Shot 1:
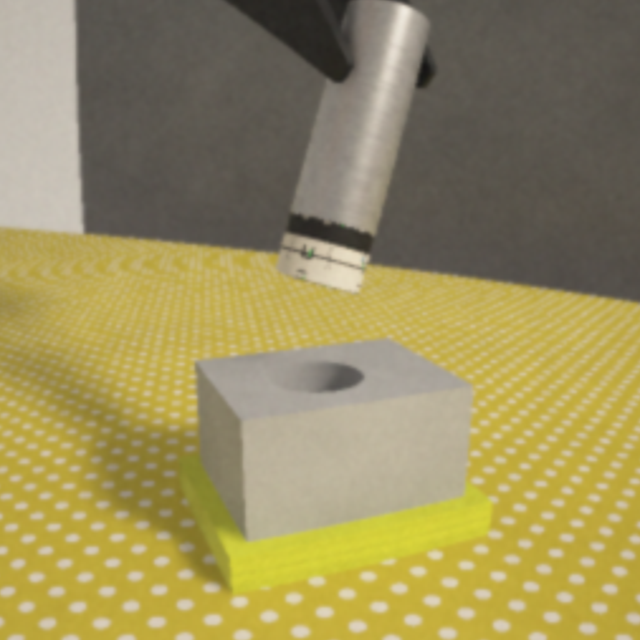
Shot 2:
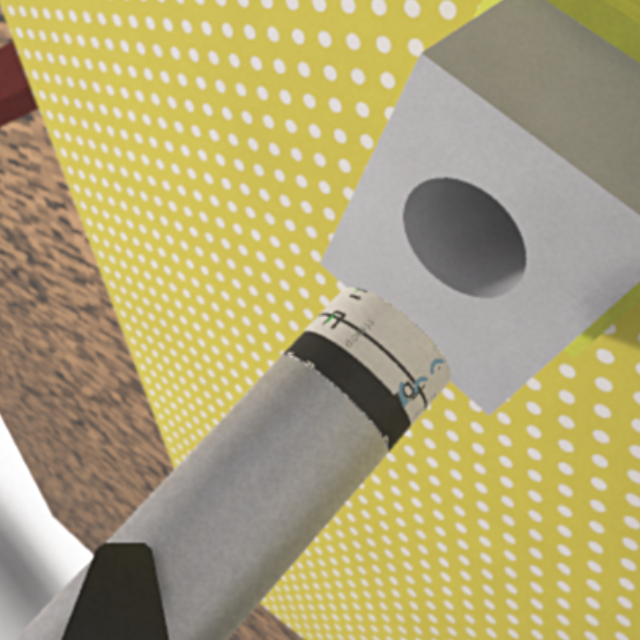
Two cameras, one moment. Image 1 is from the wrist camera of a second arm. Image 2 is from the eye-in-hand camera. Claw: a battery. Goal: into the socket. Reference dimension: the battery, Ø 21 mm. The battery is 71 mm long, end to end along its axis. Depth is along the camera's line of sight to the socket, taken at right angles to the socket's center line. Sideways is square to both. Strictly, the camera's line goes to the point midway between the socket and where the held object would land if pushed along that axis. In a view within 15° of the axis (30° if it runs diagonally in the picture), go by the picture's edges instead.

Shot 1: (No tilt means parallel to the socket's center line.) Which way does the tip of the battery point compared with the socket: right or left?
Left

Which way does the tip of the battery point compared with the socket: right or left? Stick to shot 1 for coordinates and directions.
Left

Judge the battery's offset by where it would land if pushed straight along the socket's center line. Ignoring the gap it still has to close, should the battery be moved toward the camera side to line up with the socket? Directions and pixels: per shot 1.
Yes

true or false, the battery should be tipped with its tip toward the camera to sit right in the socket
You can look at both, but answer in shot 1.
false

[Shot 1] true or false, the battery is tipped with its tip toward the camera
true

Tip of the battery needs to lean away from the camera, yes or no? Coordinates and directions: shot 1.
Yes
